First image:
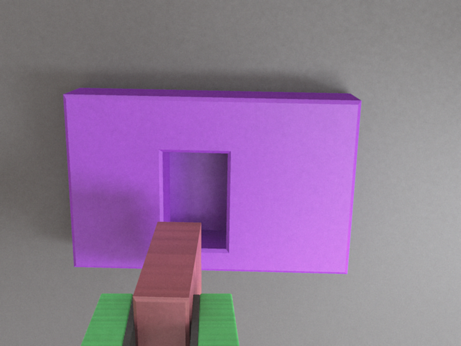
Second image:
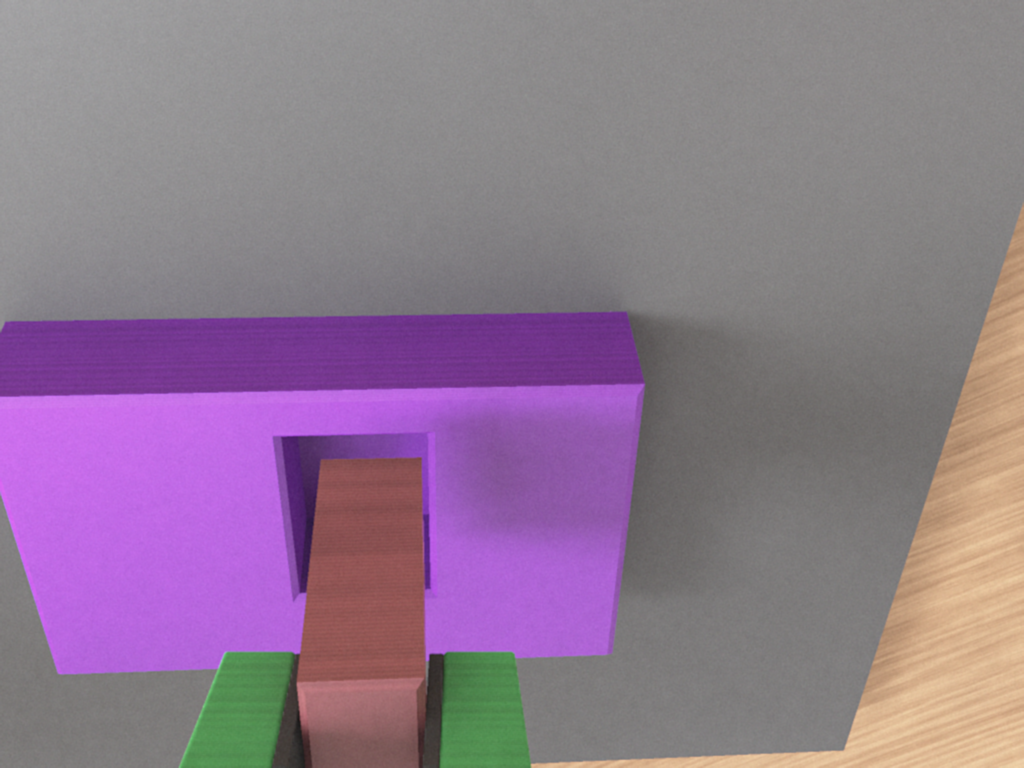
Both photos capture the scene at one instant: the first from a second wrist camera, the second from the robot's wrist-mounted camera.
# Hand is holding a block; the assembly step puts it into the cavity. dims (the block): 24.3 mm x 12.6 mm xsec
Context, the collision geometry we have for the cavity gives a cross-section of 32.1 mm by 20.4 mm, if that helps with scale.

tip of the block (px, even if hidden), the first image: [180, 257]
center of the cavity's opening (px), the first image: [194, 202]
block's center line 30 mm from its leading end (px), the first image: [167, 318]
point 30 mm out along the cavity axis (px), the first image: [185, 238]
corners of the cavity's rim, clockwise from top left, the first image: [162, 152], [227, 154], [226, 250], [163, 248]
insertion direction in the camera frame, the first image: [0.02, -0.26, 0.96]
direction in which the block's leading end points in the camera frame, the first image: [0.02, -0.36, 0.93]
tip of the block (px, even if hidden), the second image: [375, 529]
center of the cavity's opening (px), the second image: [360, 522]
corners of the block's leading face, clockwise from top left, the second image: [328, 460], [415, 458], [418, 593], [338, 595]
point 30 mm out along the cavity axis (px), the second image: [352, 687]
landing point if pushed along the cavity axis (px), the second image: [377, 457]
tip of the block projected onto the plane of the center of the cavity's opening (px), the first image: [185, 239]

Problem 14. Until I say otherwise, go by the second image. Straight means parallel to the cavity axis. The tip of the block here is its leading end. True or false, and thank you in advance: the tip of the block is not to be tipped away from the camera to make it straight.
True

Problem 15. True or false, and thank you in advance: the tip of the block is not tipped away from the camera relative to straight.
False

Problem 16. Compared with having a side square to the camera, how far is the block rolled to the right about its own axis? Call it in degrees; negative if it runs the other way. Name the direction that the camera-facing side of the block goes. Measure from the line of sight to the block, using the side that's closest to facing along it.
-4.0

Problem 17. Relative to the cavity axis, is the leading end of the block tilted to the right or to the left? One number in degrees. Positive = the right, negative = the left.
0.4

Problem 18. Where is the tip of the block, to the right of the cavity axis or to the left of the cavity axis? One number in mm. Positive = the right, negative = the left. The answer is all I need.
2.2

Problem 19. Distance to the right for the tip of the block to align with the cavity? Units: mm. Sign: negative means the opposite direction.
-2.2

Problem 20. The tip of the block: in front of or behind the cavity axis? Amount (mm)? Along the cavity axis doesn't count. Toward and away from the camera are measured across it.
in front, 12.7 mm

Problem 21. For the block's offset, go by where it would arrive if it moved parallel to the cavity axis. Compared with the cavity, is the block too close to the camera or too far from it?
Too close

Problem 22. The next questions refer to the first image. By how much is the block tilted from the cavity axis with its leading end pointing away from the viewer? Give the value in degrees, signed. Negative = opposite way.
-5.7

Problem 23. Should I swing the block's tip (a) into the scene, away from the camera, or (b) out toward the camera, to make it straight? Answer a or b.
a
